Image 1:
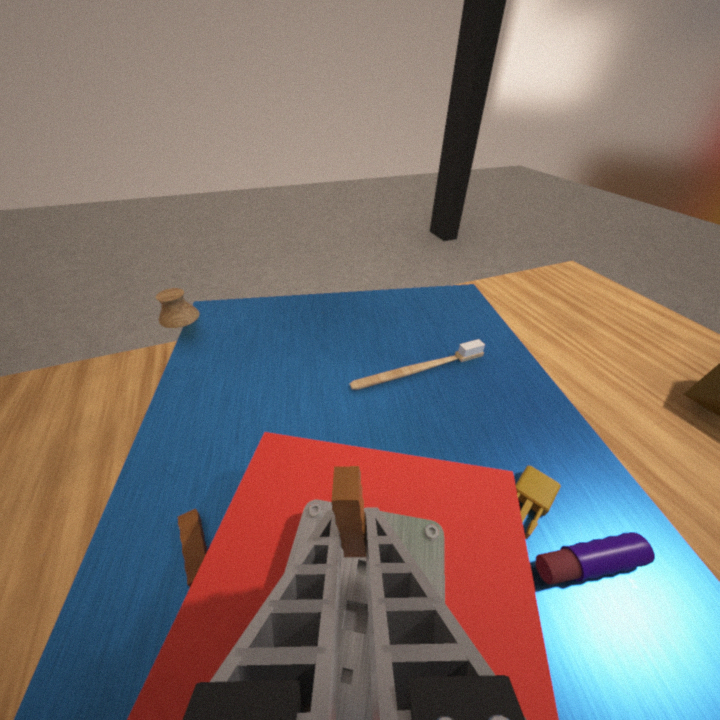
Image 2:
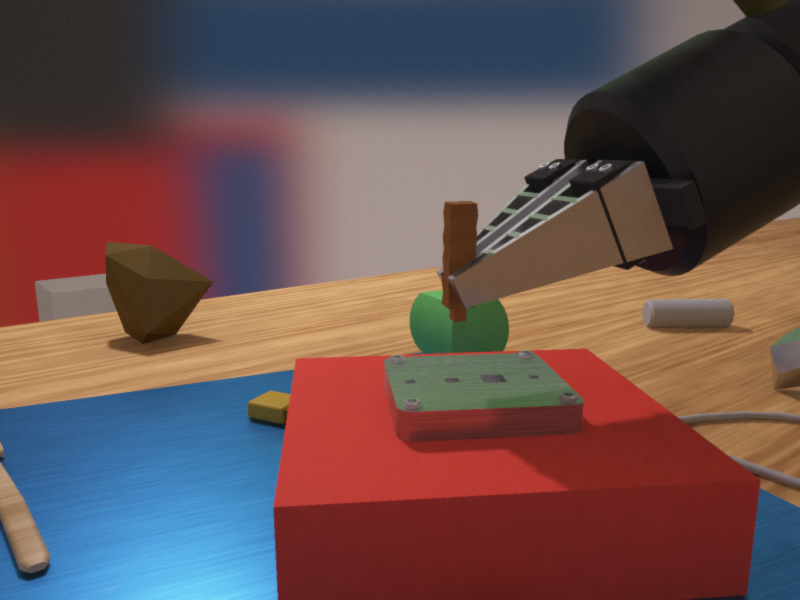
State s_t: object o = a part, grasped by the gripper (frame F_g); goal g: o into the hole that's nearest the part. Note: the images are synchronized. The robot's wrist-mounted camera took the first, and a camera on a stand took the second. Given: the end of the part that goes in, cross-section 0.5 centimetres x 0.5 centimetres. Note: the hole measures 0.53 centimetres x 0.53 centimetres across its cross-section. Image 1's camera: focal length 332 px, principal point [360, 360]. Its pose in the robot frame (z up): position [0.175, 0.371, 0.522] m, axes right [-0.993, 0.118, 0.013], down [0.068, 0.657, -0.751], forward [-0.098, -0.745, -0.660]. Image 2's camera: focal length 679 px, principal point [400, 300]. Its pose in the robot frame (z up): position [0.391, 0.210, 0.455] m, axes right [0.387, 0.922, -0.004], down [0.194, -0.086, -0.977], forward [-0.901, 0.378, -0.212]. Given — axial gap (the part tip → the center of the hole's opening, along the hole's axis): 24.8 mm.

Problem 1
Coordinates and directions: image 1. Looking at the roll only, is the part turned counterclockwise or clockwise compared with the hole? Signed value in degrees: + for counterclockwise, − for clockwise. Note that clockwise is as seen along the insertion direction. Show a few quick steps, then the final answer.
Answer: Across its bottom, its midline runs from [349, 547] to [363, 546]
Matched to the hole, that would run from [349, 545] to [363, 548]
So it's rolled about 9° counterclockwise
=> +9

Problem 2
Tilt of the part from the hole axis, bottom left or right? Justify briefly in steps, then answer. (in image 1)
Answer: Bottom at [356, 547]
30 mm back along its center line: [349, 507]
If it were straight, that would be at [357, 508]
The difference has a component of 7.4 px left
At about 3.36 px/mm, that's 7.4 / 3.36 = 2.2 mm
Its rear end leans asin(2.2 / 30) = 4° that way, so its bottom points right
=> right

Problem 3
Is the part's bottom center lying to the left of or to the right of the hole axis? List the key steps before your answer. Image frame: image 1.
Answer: Bottom at [356, 547], hole at [363, 567]
Gap along the axis ≈ 24.8 mm
Pushed straight in, it lands at [356, 570]
Its miss has a component of 7.0 px left
Scale that way ≈ 2.46 px/mm
Offset = 7.0 / 2.46 = 2.8 mm
=> left

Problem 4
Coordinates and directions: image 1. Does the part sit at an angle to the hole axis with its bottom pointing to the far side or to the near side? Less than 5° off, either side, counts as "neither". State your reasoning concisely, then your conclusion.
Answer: Bottom at [356, 547]
30 mm back along its center line: [349, 507]
If it were straight, that would be at [357, 508]
The difference has a component of 1.2 px to the far side
At about 3.34 px/mm, that's 1.2 / 3.34 = 0.4 mm
Its rear end leans asin(0.4 / 30) = 1° that way, so its bottom points to the near side
=> neither

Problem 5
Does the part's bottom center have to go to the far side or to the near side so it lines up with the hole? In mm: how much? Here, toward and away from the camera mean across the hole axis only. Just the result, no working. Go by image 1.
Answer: 1.0 mm to the far side

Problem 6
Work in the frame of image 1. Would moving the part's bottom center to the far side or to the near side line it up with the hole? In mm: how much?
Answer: 1.0 mm to the far side

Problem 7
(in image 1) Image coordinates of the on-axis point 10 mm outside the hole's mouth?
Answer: [363, 558]

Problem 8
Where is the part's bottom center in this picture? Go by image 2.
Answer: [457, 319]

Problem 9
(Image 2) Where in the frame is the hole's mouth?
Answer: [451, 380]

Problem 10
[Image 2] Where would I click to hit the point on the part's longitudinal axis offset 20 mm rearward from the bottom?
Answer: [459, 268]

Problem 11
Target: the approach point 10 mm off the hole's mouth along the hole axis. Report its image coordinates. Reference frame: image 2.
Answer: [452, 355]

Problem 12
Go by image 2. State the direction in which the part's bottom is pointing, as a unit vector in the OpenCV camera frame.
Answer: [0.00, 0.96, 0.28]

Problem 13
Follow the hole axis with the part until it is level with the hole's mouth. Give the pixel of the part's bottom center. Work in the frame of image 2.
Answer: [456, 382]

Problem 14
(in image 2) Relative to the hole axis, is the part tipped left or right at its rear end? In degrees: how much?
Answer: 1° right

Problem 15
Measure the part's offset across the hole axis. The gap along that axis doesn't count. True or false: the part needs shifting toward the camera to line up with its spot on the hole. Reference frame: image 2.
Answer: False

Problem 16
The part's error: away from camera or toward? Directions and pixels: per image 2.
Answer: Toward the camera.
